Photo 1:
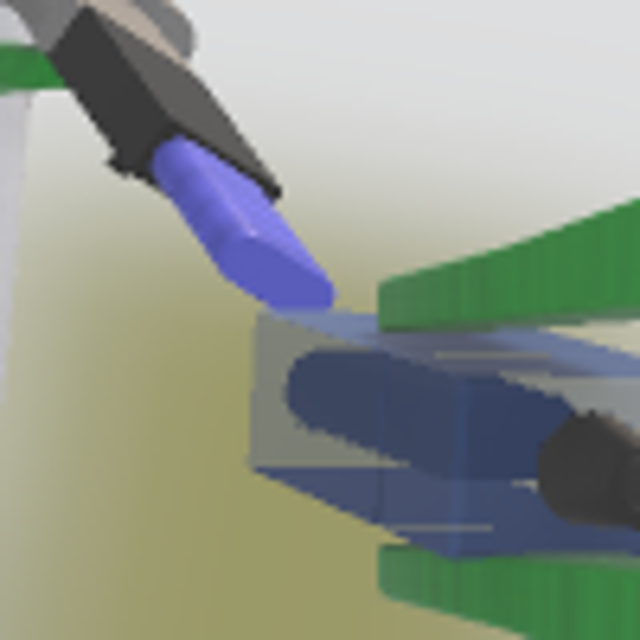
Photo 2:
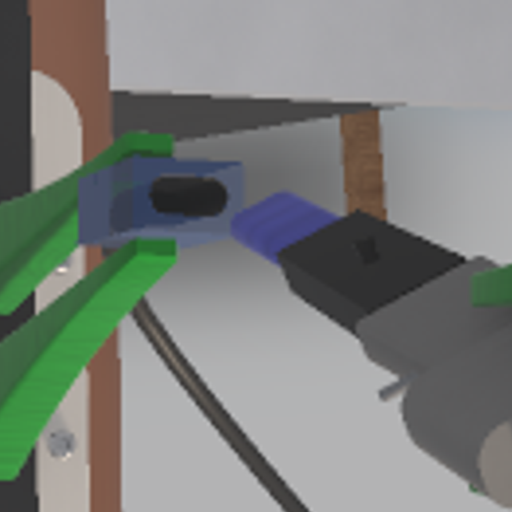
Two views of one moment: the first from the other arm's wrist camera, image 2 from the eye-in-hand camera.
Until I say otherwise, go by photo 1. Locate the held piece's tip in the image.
[278, 281]
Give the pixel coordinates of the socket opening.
[367, 390]
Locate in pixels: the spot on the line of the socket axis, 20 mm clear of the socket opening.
[245, 347]
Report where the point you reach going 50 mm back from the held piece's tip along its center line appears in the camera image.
[99, 35]
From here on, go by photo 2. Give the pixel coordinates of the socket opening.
[189, 195]
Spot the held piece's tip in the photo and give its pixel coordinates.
[263, 215]
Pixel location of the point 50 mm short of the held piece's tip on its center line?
[464, 329]
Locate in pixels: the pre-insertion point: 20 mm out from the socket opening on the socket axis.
[241, 179]
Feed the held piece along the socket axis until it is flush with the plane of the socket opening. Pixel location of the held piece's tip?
[207, 230]
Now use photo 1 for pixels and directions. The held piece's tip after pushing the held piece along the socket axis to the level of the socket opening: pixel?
[409, 318]
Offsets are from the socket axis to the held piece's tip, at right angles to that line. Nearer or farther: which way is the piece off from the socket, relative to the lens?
Farther
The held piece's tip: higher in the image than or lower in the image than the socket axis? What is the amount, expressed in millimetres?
Higher, 5 mm
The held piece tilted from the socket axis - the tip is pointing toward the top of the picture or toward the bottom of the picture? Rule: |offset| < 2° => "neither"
Down
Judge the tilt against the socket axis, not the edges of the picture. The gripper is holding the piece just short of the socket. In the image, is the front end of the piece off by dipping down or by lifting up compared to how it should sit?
down
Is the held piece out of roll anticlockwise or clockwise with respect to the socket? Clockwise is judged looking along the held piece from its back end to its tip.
Anticlockwise
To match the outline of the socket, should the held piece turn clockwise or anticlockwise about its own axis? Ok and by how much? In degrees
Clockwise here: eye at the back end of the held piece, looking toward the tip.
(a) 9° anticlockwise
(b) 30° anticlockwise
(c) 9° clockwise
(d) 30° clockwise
d
